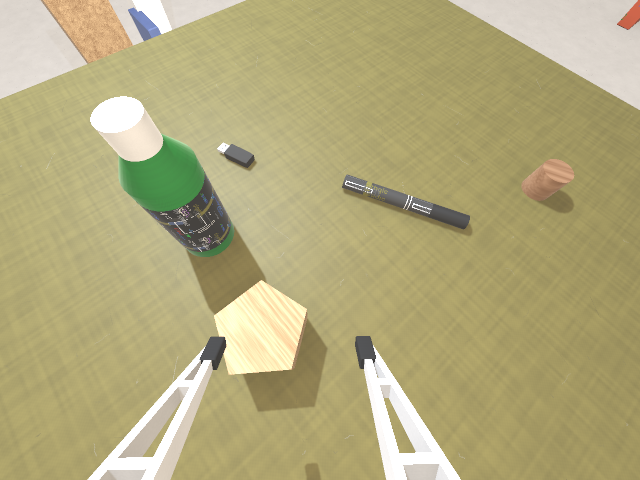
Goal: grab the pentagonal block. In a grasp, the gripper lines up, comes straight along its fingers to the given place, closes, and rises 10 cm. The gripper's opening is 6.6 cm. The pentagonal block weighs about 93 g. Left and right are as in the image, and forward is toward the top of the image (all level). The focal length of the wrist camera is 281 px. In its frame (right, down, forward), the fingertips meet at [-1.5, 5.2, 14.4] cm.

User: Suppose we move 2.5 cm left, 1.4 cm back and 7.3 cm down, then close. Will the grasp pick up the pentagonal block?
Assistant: No

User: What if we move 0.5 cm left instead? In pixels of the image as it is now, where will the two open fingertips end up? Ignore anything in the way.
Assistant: [215, 341] and [344, 340]

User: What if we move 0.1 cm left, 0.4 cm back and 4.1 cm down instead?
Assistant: [240, 352] and [344, 352]

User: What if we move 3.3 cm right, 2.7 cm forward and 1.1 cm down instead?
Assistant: [294, 294] and [405, 294]

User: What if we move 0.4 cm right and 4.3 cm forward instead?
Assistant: [243, 262] and [358, 263]

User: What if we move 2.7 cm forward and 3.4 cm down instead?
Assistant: [245, 302] and [345, 302]

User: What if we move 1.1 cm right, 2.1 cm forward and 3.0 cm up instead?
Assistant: [239, 286] and [386, 286]

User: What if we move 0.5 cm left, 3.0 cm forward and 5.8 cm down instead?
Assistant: [245, 305] and [334, 305]

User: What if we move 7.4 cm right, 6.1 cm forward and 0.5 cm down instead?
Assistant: [361, 238] and [465, 239]
